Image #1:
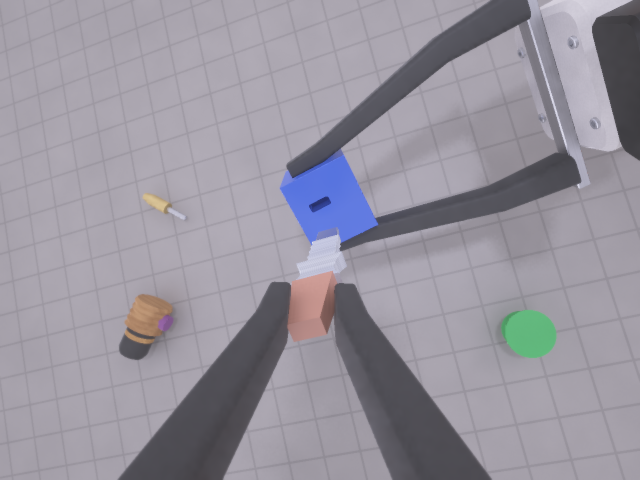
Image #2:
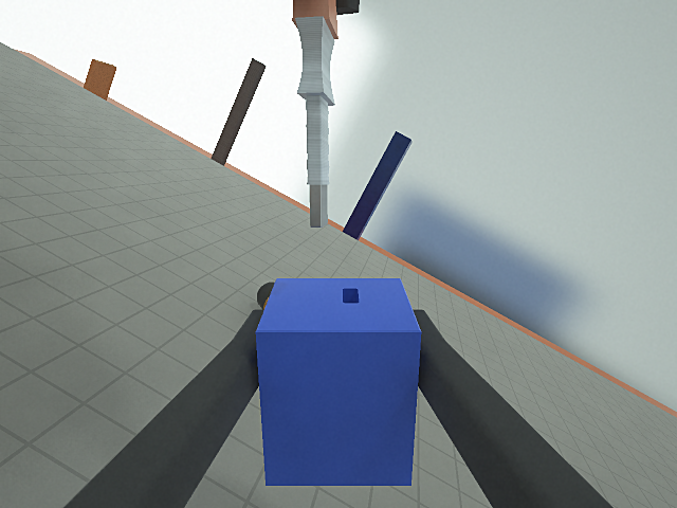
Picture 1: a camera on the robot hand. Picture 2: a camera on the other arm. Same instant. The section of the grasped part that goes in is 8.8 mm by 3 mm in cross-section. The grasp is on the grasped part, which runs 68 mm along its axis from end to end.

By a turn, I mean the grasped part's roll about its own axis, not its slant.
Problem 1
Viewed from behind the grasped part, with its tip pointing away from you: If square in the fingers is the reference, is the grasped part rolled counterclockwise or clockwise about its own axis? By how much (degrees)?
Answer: counterclockwise, 20.9 degrees
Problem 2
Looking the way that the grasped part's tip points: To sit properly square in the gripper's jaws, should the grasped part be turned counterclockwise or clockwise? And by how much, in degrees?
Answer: clockwise, 20.9 degrees
